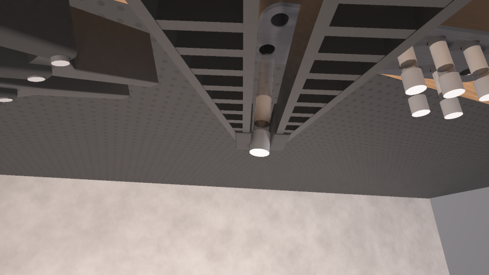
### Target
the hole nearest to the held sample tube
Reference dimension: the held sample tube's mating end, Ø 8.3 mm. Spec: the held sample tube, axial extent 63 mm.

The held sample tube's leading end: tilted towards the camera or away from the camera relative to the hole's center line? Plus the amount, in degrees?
Away, 5°
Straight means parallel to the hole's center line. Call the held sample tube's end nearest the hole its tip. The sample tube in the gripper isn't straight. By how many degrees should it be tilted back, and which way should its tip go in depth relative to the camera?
5°, tip toward the camera
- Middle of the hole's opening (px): (267, 49)
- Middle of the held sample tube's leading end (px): (267, 55)
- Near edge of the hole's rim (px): (266, 44)
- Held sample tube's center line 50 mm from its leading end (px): (261, 129)
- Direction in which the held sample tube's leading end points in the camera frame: [0.10, -0.89, 0.44]
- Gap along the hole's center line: 0.0030 m
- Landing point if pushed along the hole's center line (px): (267, 51)
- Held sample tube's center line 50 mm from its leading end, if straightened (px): (273, 132)
